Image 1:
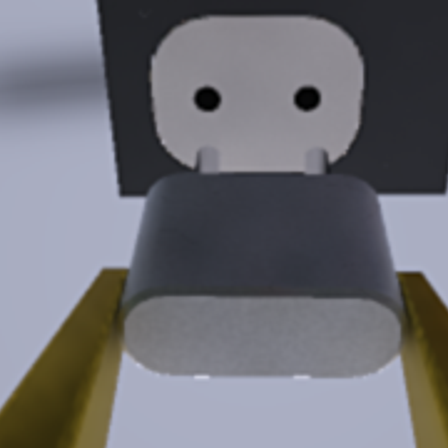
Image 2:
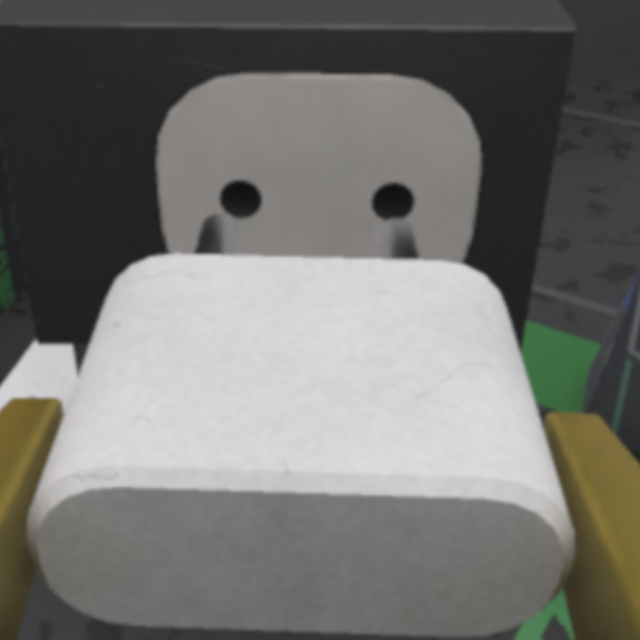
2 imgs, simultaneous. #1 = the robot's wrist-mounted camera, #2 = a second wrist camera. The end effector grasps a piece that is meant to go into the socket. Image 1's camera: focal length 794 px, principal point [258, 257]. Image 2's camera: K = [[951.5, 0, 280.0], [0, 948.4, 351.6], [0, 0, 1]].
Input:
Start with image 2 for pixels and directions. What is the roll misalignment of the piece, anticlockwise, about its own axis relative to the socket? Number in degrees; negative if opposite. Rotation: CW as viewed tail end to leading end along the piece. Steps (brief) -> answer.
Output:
Across its leading end, its midline runs from [201, 229] to [414, 234]
Matched to the socket, that would run from [201, 230] to [414, 233]
So it's rolled about 1° clockwise
So: -1

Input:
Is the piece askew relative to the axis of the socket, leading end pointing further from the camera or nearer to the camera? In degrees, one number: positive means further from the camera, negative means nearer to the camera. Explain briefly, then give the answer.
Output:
Leading end at [307, 232]
30 mm back along its center line: [302, 398]
If it were straight, that would be at [297, 400]
The difference has a component of 2.8 px nearer to the camera
At about 9.5 px/mm, that's 2.8 / 9.5 = 0.3 mm
Its tail end leans asin(0.3 / 30) = 1° that way, so its leading end points further from the camera
So: 1

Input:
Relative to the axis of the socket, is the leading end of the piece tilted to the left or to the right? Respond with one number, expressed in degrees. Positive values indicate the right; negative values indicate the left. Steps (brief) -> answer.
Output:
Leading end at [307, 232]
30 mm back along its center line: [302, 398]
If it were straight, that would be at [297, 400]
The difference has a component of 5.2 px to the right
At about 12.05 px/mm, that's 5.2 / 12.05 = 0.4 mm
Its tail end leans asin(0.4 / 30) = 1° that way, so its leading end points to the left
So: -1

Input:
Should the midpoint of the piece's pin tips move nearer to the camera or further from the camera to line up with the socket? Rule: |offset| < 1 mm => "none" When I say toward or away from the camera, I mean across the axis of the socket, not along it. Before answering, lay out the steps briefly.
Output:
Image 2: leading end at [307, 232], socket at [316, 200]
Image 1: leading end at [262, 156], socket at [257, 99]
Let g be the gap along the axis, d the offset away from image 2's camera, and s the offset to the right in image 2
s ≈ -0.9 mm
In image 2 it looks 3.4 mm out along the axis: 0.44 g + 0.9 d + 0.01 s = 3.4
In image 1 it looks 9.9 mm out along the axis: 0.4 g - 0.92 d - 0.05 s = 9.9
Solving: g = 15.7 mm, d = -3.9 mm
So: further

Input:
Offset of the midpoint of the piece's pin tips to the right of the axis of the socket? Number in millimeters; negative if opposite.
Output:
-0.9

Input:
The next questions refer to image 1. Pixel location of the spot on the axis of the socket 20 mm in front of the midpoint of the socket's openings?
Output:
[258, 147]

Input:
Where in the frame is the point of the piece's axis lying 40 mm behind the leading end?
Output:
[262, 296]

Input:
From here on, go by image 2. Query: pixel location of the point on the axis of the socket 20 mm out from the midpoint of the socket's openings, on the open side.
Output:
[312, 282]

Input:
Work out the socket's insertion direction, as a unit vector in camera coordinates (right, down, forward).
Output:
[0.05, -0.57, 0.82]

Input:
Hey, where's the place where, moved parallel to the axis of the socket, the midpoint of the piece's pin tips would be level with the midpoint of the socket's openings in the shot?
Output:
[311, 171]

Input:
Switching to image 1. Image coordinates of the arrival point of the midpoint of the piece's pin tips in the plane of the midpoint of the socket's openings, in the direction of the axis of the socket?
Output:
[261, 117]

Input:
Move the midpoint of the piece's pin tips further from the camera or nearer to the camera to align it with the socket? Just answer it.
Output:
nearer

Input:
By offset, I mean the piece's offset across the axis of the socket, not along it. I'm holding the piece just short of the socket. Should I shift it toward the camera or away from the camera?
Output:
I should shift it toward the camera.

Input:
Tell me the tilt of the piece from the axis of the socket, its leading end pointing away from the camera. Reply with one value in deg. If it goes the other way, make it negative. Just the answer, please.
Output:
-1

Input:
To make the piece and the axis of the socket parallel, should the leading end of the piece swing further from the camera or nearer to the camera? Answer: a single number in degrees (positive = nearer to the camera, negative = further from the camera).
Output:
-1
